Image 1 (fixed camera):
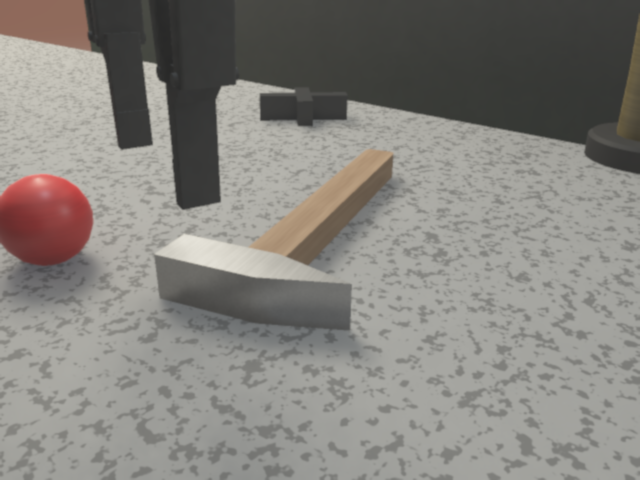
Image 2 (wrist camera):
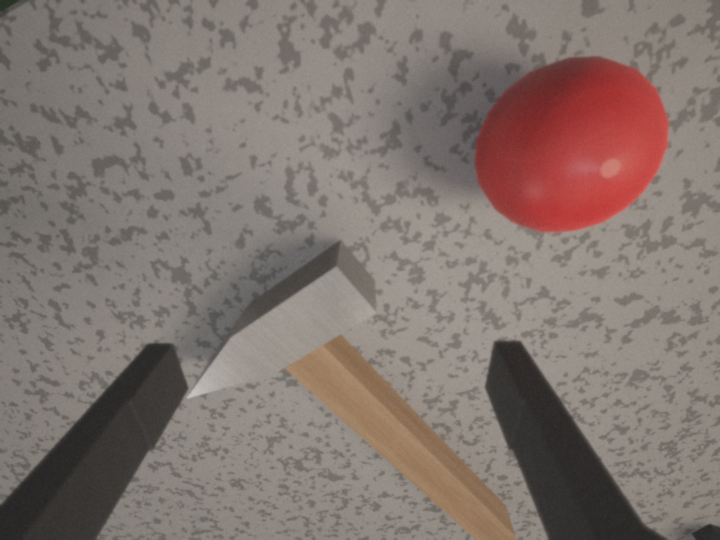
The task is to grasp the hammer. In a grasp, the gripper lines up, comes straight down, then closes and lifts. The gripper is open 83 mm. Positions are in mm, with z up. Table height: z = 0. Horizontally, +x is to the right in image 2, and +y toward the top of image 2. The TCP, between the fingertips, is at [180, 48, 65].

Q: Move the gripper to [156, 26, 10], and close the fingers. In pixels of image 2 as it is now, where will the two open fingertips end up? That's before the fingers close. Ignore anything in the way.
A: [196, 316] and [384, 315]

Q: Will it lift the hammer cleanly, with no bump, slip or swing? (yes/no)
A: yes

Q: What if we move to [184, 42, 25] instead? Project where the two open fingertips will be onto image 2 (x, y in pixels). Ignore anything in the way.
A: [244, 305] and [462, 302]

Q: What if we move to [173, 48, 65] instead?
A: [152, 366] and [458, 364]

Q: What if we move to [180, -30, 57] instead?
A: [237, 502] and [448, 503]

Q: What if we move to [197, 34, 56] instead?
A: [257, 379] and [525, 378]
